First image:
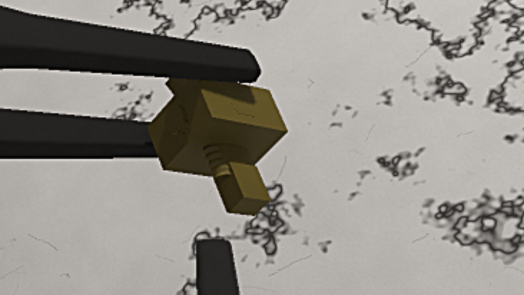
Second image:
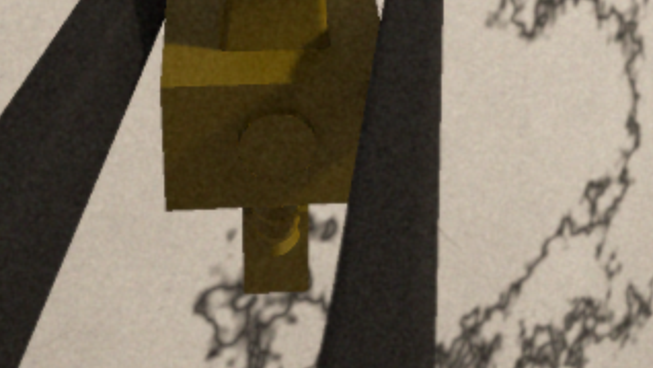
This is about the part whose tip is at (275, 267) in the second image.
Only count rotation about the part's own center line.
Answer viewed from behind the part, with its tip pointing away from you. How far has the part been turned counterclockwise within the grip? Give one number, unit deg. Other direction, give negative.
9

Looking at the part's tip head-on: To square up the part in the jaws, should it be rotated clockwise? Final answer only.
No

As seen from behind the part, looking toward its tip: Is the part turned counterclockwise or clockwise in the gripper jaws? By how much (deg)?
Counterclockwise, 9°
